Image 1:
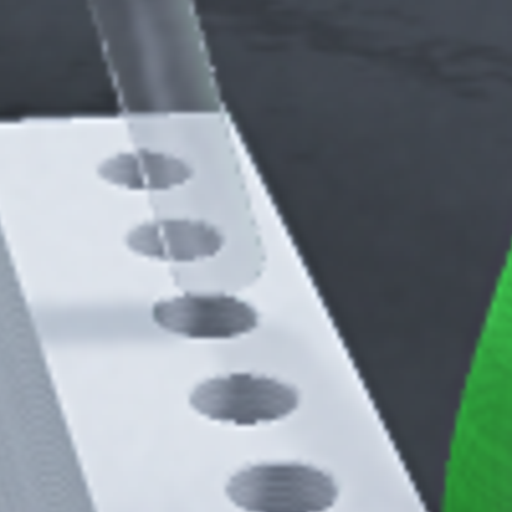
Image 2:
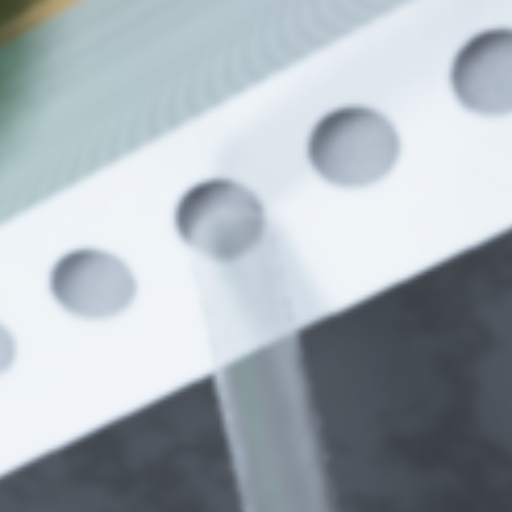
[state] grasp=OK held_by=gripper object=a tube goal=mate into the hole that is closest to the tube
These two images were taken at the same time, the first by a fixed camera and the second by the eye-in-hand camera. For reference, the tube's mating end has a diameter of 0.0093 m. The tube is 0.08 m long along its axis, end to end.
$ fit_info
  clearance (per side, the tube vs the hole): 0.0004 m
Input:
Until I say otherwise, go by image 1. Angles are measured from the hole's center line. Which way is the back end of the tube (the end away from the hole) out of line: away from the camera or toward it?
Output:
Toward it
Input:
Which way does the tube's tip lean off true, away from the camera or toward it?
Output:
Away
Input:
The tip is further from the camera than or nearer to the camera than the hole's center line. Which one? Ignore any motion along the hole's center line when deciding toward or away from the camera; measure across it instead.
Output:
Nearer
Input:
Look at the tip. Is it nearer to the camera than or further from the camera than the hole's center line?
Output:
Nearer
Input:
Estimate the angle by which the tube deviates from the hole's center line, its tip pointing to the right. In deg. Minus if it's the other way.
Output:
16
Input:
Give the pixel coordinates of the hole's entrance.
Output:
[207, 313]
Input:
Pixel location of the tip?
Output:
[222, 274]
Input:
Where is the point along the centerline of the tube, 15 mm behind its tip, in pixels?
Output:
[183, 145]
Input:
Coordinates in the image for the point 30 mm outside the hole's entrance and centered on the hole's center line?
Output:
[217, 33]
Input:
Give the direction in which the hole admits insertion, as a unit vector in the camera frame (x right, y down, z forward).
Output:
[-0.06, 0.92, 0.38]
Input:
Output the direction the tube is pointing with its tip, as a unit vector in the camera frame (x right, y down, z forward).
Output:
[0.21, 0.85, 0.47]
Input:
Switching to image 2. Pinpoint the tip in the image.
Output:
[229, 234]
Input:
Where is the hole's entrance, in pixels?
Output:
[219, 220]
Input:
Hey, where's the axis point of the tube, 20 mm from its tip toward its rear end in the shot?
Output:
[262, 381]
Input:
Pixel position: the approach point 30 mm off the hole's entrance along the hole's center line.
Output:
[214, 396]
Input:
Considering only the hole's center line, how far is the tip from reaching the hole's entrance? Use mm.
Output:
5 mm
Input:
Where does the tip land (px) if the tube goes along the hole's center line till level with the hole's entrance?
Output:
[229, 207]
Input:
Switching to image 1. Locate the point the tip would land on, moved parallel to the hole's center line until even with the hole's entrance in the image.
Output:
[220, 321]
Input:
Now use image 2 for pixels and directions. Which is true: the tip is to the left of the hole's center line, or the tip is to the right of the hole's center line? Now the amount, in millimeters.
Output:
1 mm right
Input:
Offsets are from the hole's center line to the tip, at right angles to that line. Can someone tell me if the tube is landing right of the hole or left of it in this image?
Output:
It's landing right of it.
